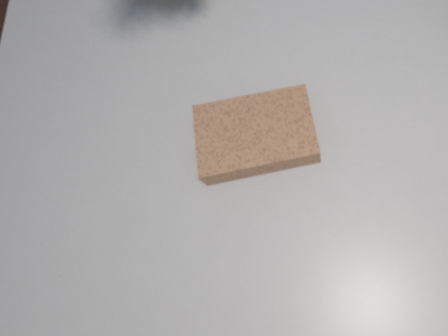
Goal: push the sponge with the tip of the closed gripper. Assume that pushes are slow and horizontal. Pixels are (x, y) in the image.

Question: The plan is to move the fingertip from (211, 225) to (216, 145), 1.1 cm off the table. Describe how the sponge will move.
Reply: It slides, and turns clockwise by about 30° (seen from above).
